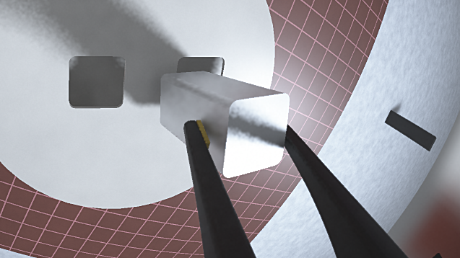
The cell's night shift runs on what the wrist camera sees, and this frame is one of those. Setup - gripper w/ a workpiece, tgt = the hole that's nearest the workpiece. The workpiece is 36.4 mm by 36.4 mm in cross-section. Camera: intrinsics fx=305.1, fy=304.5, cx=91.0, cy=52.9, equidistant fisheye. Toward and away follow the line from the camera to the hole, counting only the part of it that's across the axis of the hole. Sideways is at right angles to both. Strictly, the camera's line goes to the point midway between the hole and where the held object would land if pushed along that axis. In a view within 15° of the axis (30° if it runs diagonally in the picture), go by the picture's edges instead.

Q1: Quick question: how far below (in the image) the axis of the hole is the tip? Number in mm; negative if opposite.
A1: 15.4
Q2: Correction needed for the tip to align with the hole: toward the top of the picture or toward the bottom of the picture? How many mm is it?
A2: 15.4 mm up
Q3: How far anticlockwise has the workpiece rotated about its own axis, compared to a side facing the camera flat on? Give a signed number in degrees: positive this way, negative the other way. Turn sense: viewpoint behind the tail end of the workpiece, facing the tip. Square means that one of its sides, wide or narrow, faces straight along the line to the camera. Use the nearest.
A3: 28.5
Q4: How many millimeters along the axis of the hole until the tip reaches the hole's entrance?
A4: 11.2 mm
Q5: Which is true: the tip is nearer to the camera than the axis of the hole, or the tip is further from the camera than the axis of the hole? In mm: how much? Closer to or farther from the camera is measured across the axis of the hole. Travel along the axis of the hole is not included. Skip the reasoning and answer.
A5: 5.7 mm nearer
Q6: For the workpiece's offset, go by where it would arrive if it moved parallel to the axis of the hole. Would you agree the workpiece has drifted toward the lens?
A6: Yes
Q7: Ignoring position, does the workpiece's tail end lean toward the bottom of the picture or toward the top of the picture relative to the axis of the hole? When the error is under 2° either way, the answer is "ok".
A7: Up
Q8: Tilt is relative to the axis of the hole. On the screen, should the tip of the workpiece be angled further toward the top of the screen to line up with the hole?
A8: Yes
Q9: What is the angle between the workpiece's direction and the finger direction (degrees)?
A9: 23.8
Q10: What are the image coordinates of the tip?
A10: [185, 98]
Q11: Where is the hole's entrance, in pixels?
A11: [199, 81]
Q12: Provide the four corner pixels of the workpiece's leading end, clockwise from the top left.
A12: [160, 73], [208, 70], [206, 120], [159, 126]
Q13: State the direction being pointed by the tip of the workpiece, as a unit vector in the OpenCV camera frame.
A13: [-0.15, -0.08, 0.99]
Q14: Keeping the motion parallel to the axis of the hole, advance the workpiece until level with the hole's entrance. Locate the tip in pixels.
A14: [179, 92]
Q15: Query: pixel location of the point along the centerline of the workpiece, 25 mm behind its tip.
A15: [202, 107]
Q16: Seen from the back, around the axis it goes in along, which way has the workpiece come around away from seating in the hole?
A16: Counterclockwise
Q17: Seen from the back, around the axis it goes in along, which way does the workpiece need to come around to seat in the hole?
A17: Clockwise
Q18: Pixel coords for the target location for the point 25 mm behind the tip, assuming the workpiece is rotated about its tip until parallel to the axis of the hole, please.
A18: [199, 115]
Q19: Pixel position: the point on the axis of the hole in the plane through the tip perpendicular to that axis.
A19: [205, 87]
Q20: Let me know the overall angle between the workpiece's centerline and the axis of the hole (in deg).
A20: 12.0
